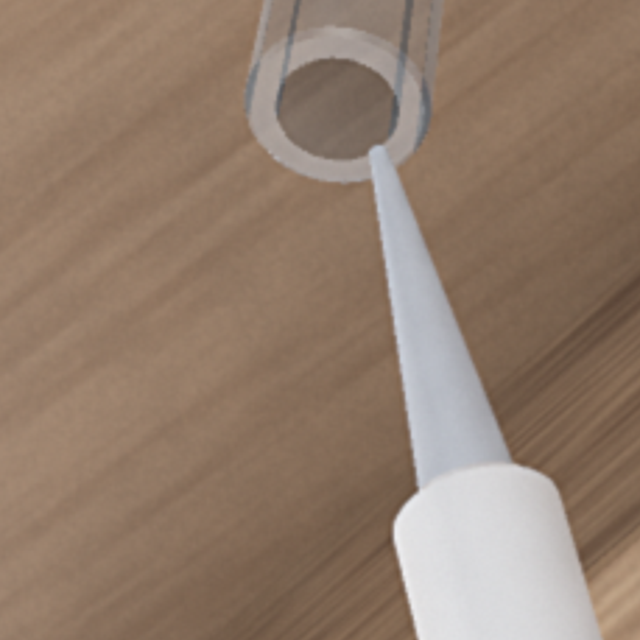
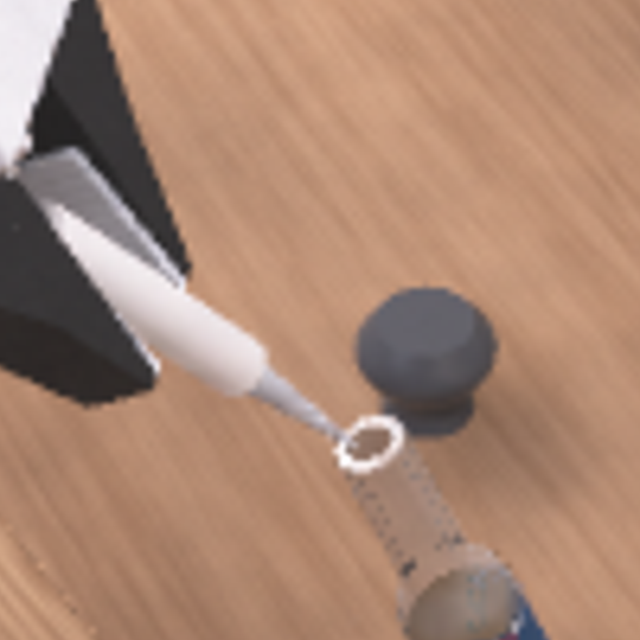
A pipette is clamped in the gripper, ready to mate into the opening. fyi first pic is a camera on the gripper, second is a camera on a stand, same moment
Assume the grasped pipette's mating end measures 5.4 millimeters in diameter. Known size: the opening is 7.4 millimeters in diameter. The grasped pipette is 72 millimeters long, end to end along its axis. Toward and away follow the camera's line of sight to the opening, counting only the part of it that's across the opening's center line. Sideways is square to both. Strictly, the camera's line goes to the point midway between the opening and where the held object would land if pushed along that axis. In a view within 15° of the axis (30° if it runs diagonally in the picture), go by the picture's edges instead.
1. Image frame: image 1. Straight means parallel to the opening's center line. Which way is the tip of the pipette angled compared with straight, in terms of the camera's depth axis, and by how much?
Toward the camera, 11°
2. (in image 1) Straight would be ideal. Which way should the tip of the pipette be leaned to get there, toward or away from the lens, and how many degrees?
Away from the lens, 11°
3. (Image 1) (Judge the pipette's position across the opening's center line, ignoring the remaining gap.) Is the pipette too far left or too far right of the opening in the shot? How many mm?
Right, 3 mm
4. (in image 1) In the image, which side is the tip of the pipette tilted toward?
Left
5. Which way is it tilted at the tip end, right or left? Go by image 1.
left
